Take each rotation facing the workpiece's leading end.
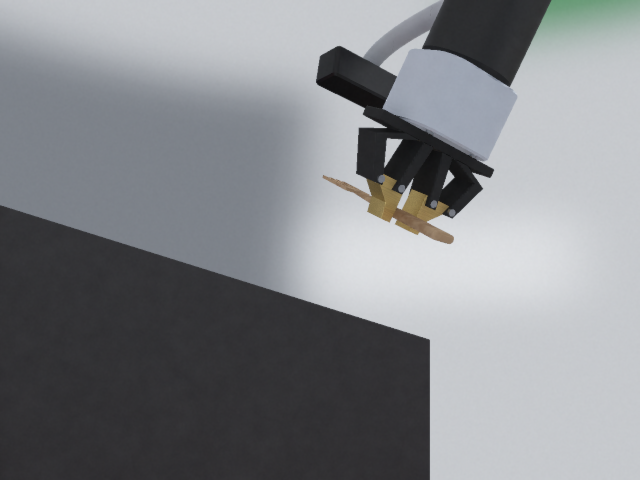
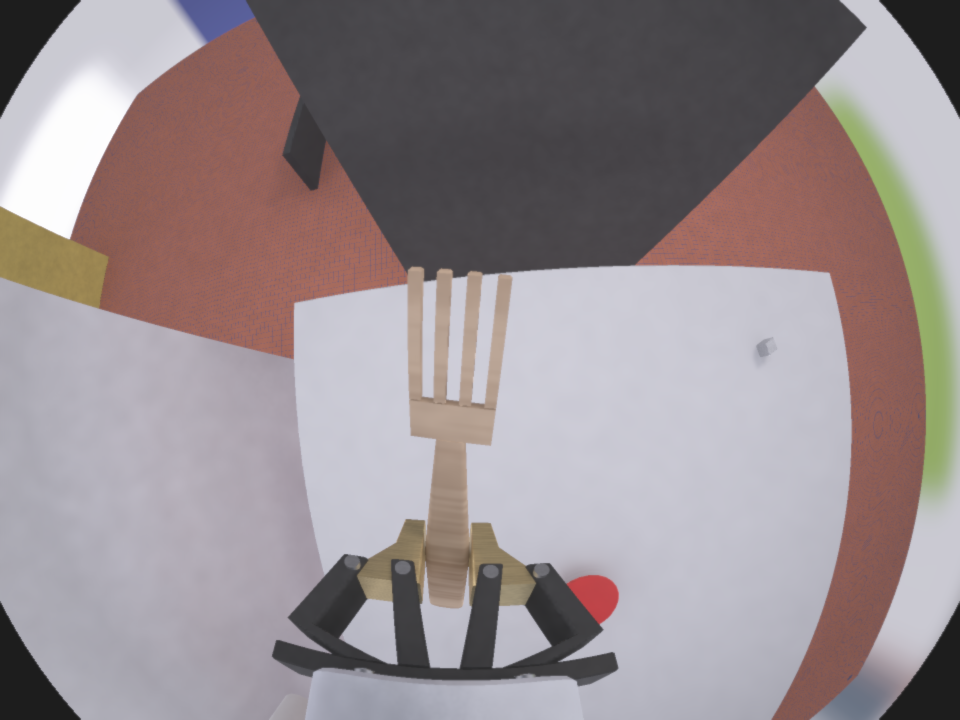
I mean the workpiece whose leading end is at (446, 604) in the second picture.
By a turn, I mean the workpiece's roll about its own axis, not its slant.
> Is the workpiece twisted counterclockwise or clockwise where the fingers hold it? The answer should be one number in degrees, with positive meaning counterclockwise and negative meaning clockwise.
6.4

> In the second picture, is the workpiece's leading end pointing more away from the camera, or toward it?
away
